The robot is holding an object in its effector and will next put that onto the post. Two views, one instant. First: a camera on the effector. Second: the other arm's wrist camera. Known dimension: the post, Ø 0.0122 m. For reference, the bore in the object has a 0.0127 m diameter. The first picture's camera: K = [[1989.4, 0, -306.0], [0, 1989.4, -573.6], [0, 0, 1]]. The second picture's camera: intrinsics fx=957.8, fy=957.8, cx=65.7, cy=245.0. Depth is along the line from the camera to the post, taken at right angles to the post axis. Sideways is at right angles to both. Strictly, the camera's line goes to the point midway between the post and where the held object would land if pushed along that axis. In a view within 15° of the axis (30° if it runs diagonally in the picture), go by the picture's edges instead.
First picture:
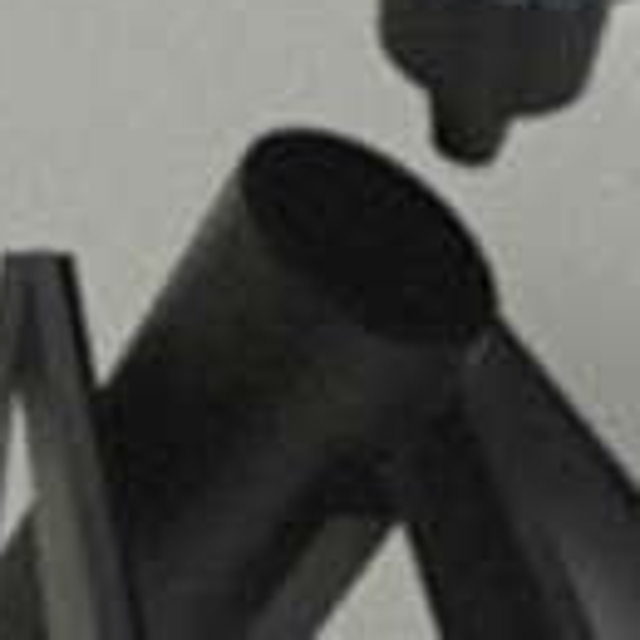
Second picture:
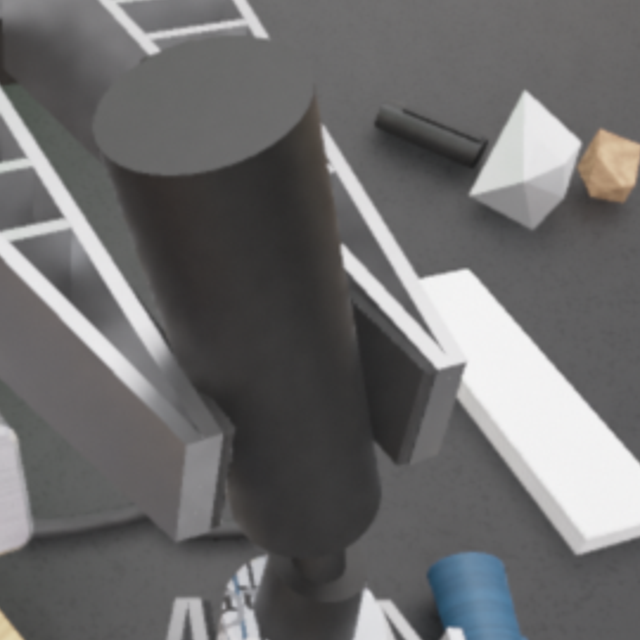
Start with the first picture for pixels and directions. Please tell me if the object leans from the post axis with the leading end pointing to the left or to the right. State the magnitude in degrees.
Right, 18°
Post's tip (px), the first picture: (463, 144)
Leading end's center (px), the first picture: (370, 230)
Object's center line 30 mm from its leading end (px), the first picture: (153, 557)
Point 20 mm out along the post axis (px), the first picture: (416, 398)
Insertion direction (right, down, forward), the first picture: [-0.02, -0.91, -0.42]
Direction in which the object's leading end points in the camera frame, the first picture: [0.31, -0.85, -0.42]
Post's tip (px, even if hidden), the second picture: (328, 518)
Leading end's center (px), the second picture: (303, 490)
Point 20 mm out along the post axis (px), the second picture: (362, 384)
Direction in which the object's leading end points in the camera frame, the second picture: [0.30, 0.70, 0.65]
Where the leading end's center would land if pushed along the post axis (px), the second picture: (294, 530)
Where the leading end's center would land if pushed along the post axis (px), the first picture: (384, 145)

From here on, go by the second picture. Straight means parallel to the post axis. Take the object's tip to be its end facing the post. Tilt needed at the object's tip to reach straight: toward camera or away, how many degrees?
Toward, 14°

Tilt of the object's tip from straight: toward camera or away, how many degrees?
Away, 14°
